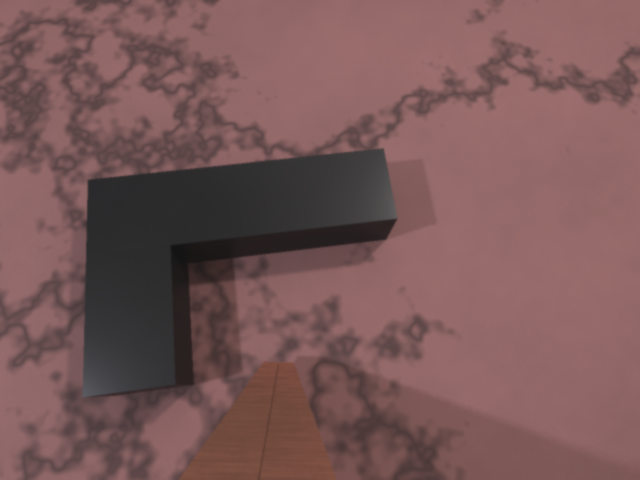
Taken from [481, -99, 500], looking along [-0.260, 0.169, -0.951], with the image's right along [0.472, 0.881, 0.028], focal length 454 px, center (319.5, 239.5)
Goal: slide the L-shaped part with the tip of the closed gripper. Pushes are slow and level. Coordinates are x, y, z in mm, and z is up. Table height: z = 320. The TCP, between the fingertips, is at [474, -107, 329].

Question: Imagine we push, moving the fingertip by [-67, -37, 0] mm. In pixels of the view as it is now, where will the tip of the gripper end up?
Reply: [114, 265]

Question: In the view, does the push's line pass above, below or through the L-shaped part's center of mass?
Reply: Below it

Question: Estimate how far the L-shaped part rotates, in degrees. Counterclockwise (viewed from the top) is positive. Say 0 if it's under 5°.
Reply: -37

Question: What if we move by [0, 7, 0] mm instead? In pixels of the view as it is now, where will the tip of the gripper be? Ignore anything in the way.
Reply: [296, 370]

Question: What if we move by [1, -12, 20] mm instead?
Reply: [241, 401]
